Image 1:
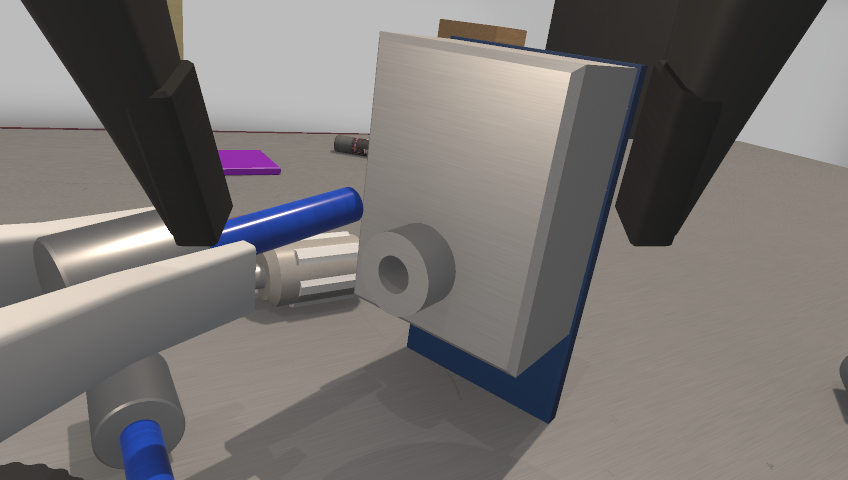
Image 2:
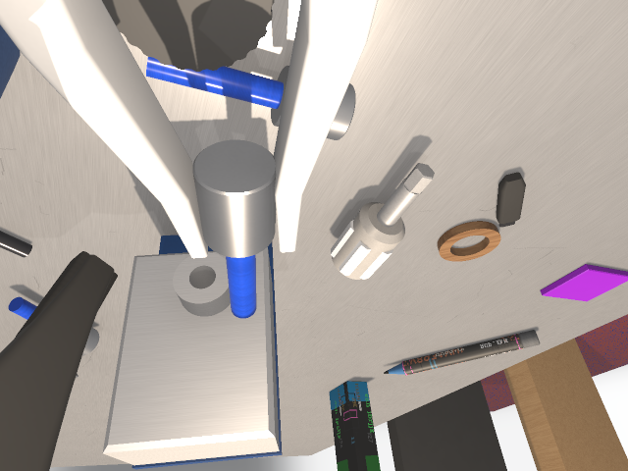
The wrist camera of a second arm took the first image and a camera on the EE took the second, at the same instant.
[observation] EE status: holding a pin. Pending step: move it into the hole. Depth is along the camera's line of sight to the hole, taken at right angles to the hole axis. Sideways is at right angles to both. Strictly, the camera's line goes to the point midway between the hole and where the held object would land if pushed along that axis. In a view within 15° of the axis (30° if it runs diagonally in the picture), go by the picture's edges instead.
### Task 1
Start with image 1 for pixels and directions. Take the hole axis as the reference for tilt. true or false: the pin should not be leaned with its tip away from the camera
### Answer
false

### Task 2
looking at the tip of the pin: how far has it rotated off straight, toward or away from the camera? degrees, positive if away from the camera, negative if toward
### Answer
-7°

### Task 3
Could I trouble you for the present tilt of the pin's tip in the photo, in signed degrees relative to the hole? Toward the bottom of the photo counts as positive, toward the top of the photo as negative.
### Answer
-3°

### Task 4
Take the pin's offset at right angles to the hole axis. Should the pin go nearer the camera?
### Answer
Yes

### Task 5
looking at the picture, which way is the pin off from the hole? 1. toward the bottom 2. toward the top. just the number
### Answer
2

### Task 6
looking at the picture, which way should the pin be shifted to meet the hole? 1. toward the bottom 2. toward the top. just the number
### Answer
1

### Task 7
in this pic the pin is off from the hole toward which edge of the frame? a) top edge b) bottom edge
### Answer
a
